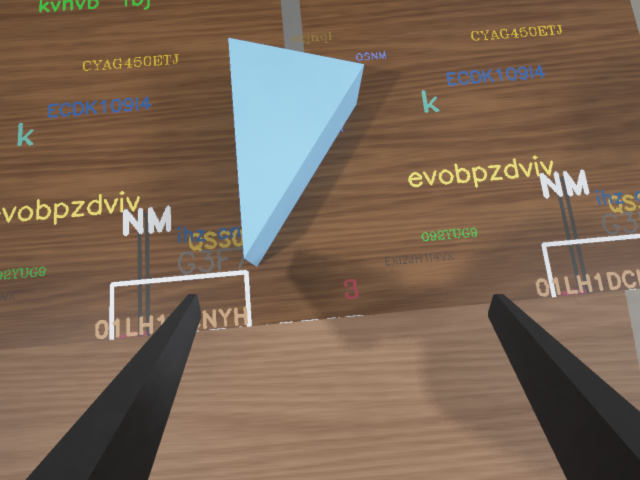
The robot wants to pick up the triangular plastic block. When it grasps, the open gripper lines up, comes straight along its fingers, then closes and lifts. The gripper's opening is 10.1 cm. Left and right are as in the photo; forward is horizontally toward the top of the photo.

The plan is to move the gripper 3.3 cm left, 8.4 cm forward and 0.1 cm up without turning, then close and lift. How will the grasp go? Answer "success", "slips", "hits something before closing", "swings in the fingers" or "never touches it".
never touches it

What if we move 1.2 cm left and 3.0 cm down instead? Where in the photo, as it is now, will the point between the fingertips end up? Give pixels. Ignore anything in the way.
[310, 304]

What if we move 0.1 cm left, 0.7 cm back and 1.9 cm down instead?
[340, 321]

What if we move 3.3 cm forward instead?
[344, 210]

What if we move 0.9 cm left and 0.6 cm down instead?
[318, 304]

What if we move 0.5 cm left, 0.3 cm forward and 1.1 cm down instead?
[329, 296]

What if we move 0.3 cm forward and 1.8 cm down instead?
[341, 296]
